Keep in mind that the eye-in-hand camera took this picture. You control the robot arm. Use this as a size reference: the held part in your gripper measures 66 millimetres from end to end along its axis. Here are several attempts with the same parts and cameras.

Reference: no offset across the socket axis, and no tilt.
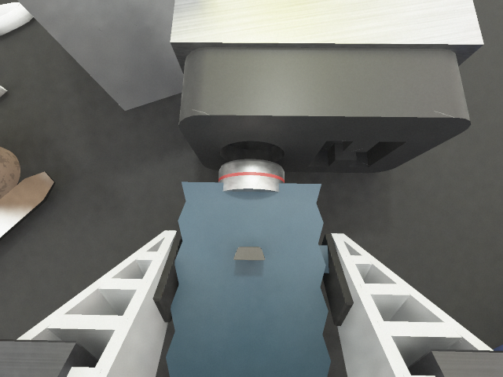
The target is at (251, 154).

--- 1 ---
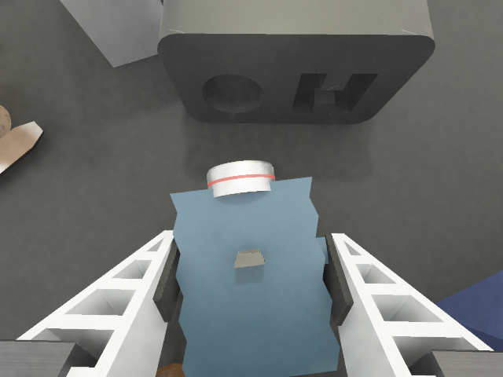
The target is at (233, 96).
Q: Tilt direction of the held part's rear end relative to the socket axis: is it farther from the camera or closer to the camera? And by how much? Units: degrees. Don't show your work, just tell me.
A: Farther, 4°
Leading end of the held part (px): (240, 169)

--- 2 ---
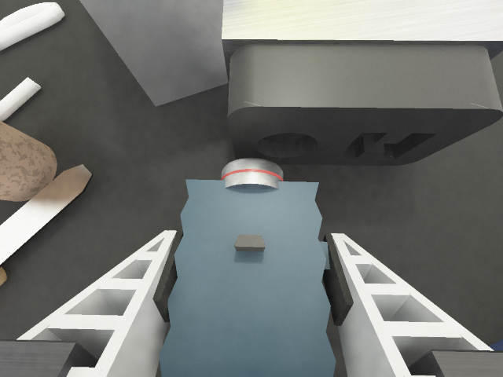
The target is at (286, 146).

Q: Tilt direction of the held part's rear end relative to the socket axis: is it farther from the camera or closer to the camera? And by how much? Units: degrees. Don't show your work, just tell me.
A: Closer, 10°

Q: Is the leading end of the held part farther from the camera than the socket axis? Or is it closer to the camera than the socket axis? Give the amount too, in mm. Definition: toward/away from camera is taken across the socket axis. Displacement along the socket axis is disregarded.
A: 0 mm
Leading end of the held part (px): (252, 172)

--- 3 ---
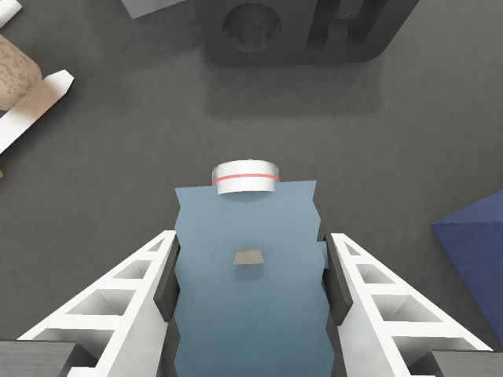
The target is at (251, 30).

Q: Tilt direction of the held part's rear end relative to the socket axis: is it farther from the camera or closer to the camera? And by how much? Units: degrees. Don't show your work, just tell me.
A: 0°

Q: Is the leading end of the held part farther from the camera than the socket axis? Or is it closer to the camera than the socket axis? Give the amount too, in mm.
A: Closer, 1 mm
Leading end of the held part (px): (245, 169)

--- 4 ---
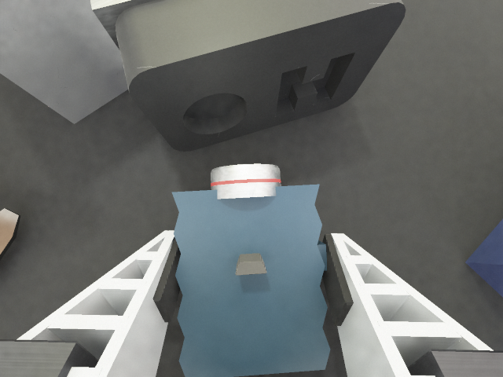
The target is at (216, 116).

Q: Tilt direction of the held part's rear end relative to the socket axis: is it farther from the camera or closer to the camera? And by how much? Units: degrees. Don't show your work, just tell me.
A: Farther, 12°

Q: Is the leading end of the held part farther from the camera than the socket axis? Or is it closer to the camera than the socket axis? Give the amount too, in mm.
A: Farther, 1 mm
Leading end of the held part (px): (245, 168)

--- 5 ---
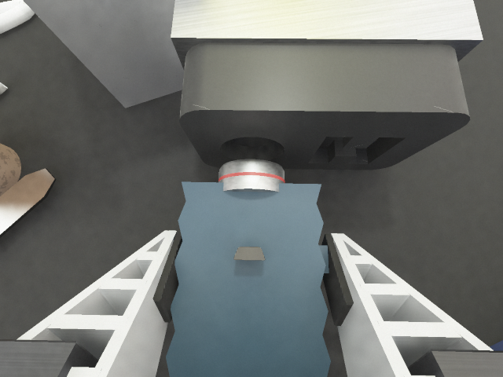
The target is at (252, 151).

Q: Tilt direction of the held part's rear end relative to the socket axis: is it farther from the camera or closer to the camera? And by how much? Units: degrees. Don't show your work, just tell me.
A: 0°

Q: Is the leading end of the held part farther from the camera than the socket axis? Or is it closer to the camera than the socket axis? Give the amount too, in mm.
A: 0 mm
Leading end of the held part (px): (251, 169)

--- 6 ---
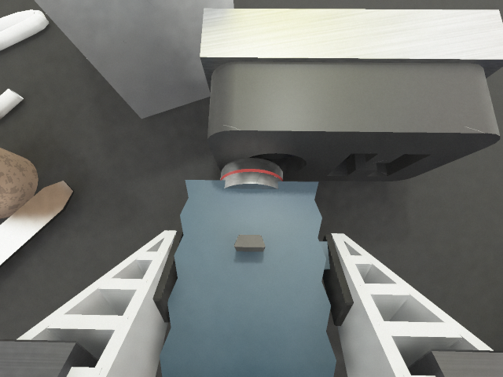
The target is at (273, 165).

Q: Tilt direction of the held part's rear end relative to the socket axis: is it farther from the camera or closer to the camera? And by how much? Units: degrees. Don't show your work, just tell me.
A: Closer, 10°

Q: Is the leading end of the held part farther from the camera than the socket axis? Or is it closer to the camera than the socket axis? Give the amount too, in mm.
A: Farther, 3 mm
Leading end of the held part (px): (252, 172)
